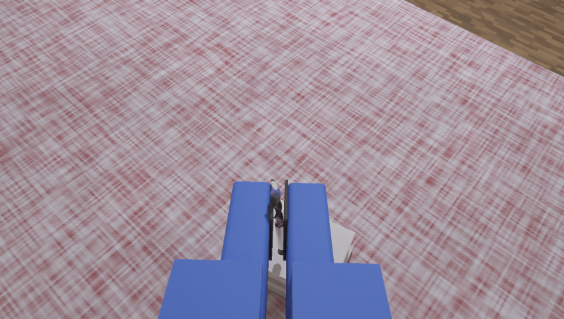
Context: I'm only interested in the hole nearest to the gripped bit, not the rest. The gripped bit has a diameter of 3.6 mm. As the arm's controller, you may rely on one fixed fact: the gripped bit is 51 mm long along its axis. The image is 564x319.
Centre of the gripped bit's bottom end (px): [282, 246]
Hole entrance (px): [281, 251]
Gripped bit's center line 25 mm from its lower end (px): [278, 220]
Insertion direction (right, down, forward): [-0.02, 0.57, 0.82]
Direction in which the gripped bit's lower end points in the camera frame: [0.04, 0.57, 0.82]
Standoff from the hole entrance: 5.5 mm
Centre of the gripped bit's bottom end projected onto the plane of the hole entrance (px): [281, 251]
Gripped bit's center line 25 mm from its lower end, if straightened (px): [283, 220]
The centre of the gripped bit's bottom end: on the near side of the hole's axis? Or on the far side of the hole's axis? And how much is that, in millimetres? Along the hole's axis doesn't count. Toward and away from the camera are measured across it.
0.0 mm
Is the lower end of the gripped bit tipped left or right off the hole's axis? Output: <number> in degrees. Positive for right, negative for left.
4
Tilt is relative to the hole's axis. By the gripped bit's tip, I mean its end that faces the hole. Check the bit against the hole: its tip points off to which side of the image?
Right
